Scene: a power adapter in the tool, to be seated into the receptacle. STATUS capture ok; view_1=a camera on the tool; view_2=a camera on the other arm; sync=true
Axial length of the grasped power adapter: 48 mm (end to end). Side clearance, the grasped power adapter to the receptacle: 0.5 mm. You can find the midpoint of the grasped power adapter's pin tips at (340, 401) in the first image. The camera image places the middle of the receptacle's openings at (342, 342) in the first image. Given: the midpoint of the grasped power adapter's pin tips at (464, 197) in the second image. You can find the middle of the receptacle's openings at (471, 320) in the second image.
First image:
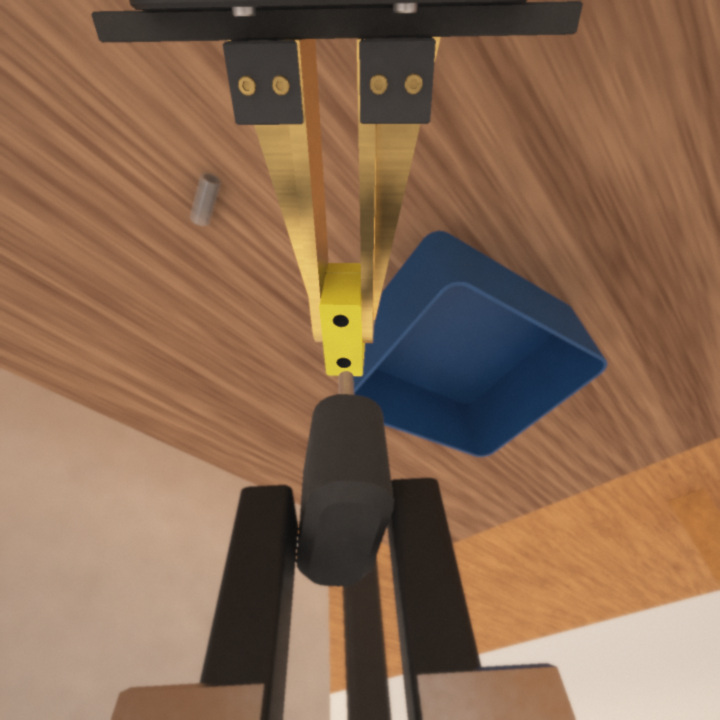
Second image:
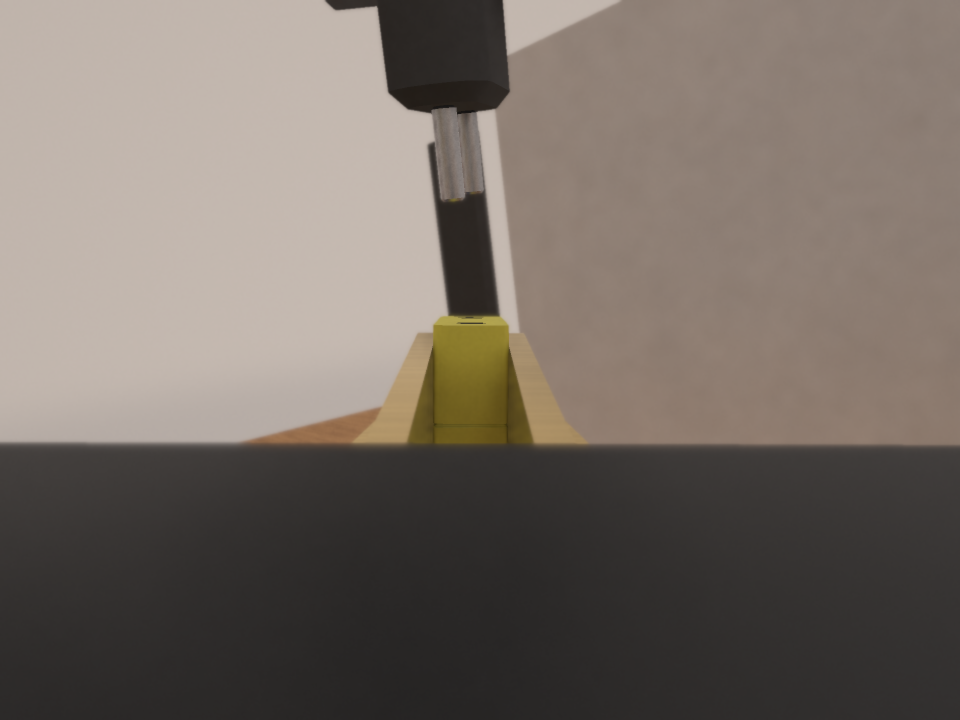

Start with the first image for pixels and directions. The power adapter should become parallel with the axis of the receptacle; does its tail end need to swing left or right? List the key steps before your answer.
Tip at (340, 401)
30 mm back along its center line: (341, 479)
If it were straight, that would be at (330, 492)
The difference has a component of 9.4 px right
At about 4.02 px/mm, that's 9.4 / 4.02 = 2.3 mm
Its tail end leans asin(2.3 / 30) = 4° that way, so its tip points left
So: Left
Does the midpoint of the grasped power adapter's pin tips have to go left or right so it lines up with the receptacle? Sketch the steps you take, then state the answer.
Tip at (340, 401), receptacle at (342, 342)
Gap along the axis ≈ 23.6 mm
Pushed straight in, it lands at (346, 347)
Its miss has a component of 5.0 px right
Scale that way ≈ 2.98 px/mm
Offset = 5.0 / 2.98 = 1.7 mm
So: Left
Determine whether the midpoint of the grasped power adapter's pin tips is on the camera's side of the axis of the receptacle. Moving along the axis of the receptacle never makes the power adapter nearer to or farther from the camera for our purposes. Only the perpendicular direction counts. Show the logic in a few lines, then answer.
The first image: tip at (340, 401), receptacle at (342, 342)
The second image: tip at (464, 197), receptacle at (471, 320)
Let g be the gap along the axis, d the offset away from the first image's camera, and s the offset to the right in the first image
s ≈ 1.7 mm
In the first image it looks 17.4 mm out along the axis: 0.68 g + 0.73 d - 0.01 s = 17.4
In the second image it looks 23.6 mm out along the axis: 1.0 g + 0.05 d + 0.01 s = 23.6
Solving: g = 23.5 mm, d = 2.0 mm
So: No
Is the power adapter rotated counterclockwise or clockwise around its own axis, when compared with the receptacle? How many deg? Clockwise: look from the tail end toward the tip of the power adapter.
Clockwise, 12°
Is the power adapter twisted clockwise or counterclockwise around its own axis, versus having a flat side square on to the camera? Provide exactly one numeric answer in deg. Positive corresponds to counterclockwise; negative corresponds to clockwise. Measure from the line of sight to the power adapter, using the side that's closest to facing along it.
-10
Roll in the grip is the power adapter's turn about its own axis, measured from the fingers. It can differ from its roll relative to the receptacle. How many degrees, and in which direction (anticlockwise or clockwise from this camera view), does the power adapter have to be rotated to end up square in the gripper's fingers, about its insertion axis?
12°, anticlockwise
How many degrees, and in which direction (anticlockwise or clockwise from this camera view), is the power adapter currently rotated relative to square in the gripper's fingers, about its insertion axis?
12°, clockwise
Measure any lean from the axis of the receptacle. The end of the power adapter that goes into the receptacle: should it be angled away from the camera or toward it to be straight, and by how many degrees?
Toward the camera, 11°
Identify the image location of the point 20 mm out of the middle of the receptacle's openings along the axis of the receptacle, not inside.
(336, 387)
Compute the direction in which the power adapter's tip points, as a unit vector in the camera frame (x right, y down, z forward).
[-0.04, -0.57, 0.82]
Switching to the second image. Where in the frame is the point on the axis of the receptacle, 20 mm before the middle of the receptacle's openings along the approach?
(471, 214)
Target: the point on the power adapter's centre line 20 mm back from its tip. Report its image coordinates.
(453, 85)
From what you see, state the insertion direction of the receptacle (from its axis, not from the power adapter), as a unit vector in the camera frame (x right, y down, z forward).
[-0.01, 0.99, 0.11]
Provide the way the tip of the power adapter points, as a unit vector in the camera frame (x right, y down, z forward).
[0.09, 0.95, 0.29]
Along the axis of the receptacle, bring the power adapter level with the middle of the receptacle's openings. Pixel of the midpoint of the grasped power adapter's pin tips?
(463, 319)
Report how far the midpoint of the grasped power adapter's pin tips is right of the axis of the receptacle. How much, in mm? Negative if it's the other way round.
-1.4
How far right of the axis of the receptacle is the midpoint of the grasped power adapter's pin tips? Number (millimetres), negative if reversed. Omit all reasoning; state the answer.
-1.4
